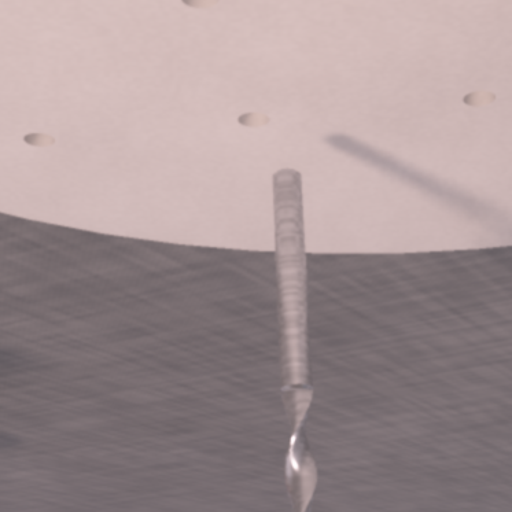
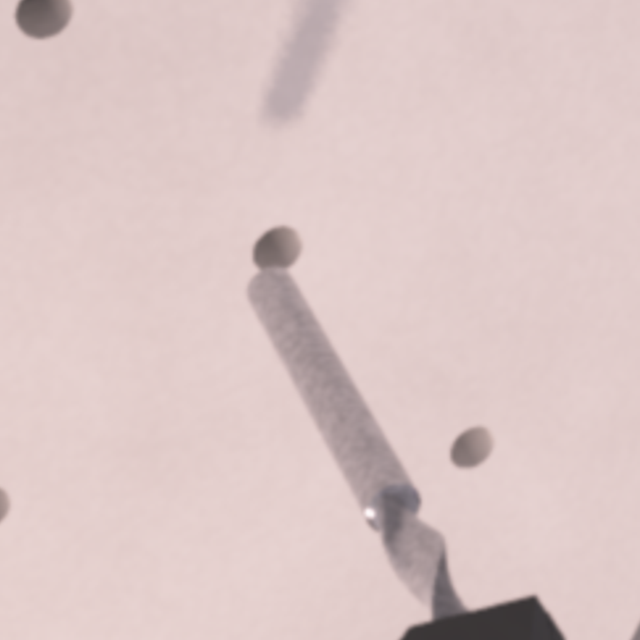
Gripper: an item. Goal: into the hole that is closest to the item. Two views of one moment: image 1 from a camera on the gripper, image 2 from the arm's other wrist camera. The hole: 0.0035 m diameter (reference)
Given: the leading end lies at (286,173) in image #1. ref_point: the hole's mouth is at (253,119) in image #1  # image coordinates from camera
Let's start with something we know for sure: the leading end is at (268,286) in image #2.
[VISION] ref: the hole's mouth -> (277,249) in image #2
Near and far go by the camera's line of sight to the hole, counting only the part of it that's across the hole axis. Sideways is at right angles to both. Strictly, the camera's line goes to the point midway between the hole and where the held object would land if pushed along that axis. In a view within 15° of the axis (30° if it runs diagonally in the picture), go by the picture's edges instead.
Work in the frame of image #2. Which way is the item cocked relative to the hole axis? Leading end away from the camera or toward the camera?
Away

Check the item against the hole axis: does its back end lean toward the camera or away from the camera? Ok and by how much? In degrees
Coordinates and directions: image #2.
Toward, 2 deg

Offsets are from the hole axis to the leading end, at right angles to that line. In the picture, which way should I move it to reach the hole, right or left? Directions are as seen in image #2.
right

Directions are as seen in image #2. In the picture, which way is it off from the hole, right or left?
left

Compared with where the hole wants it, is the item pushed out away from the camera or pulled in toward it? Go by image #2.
Pulled in
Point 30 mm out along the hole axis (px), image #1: (253,399)
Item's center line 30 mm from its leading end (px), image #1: (300,472)
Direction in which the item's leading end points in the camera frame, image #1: [-0.05, -0.86, 0.51]
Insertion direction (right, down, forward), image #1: [-0.02, -0.87, 0.49]
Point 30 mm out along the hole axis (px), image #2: (461,537)
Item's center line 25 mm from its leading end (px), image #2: (411,539)
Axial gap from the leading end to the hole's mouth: 7.2 mm
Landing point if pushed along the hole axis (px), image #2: (232,227)
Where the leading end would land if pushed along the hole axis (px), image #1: (285,112)

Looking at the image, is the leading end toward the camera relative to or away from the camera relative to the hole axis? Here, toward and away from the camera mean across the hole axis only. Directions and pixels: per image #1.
Toward

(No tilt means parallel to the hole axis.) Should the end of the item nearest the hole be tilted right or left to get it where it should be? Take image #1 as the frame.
right

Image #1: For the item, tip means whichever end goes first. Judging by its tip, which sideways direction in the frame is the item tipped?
Left
